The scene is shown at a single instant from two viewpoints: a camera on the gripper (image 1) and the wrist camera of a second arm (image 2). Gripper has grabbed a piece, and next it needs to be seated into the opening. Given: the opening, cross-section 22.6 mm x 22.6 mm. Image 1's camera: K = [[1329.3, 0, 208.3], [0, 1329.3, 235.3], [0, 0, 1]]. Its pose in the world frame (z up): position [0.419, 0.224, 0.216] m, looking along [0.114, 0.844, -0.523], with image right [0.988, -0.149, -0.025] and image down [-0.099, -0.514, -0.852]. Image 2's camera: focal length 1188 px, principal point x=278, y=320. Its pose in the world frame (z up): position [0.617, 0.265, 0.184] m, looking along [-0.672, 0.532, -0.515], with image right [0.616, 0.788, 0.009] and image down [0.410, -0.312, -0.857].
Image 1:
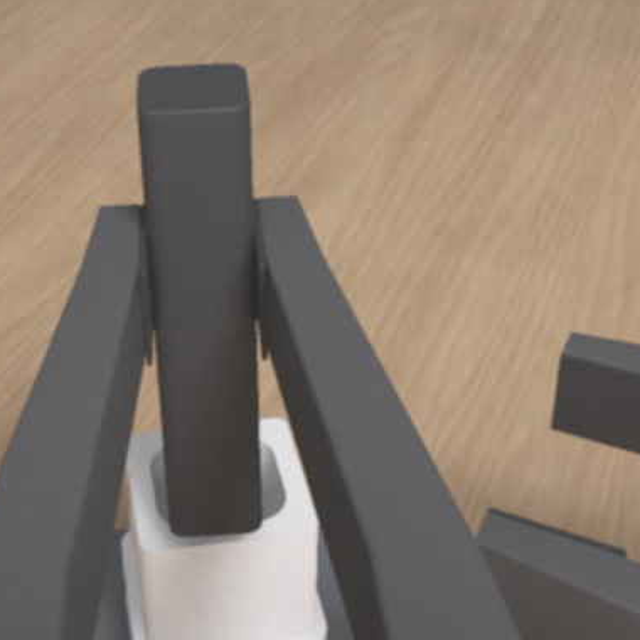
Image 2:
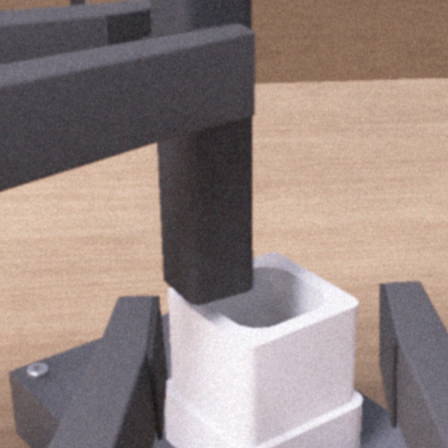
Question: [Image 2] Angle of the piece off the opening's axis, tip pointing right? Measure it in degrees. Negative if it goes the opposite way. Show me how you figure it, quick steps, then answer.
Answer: Tip at x=208, y=283
50 mm back along its center line: x=201, y=45
If it were straight, that would be at x=202, y=46
The difference has a component of 0.4 px left
At about 5.43 px/mm, that's 0.4 / 5.43 = 0.1 mm
Its top leans asin(0.1 / 50) = 0° that way
Final answer: 0
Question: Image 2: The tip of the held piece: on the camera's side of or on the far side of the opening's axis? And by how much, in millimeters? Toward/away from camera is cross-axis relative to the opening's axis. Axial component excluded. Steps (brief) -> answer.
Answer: Image 2: tip at x=208, y=283, opening at x=262, y=296
Image 1: tip at x=214, y=504, opening at x=217, y=481
Let g be the gap along the axis, d the offset away from image 2's camera, and s the offset to the right in image 2
s ≈ -11.4 mm
In image 2 it looks 2.5 mm out along the axis: 0.87 g + 0.5 d + 0.01 s = 2.5
In image 1 it looks -0.5 mm across the axis (right is positive): -0.88 d + 0.47 s = -0.5
Solving: g = 6.2 mm, d = -5.5 mm
Final answer: camera's side, 5.5 mm
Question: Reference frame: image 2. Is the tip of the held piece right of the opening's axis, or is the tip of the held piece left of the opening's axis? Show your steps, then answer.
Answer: Tip at x=208, y=283, opening at x=262, y=296
Gap along the axis ≈ 6.3 mm
Pushed straight in, it lands at x=208, y=310
Its miss has a component of 54.0 px left
Scale that way ≈ 4.75 px/mm
Offset = 54.0 / 4.75 = 11.4 mm
Final answer: left
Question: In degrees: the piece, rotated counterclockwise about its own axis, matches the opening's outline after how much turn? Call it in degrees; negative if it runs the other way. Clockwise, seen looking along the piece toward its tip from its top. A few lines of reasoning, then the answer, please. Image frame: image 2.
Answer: Across its tip, its midline runs from x=175, y=292 to x=239, y=275
Matched to the opening, that would run from x=177, y=294 to x=237, y=273
So it's rolled about 7° clockwise
Final answer: 7
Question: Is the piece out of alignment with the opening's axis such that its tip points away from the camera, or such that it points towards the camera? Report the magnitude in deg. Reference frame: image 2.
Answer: towards, 1°
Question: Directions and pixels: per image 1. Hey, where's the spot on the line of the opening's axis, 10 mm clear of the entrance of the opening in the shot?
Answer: x=215, y=436
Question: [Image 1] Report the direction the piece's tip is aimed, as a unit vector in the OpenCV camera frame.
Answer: [0.04, 0.86, 0.52]
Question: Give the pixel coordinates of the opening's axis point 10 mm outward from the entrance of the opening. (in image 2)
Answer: x=262, y=254
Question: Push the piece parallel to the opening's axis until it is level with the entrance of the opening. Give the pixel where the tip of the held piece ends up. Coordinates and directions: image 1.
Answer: x=215, y=532
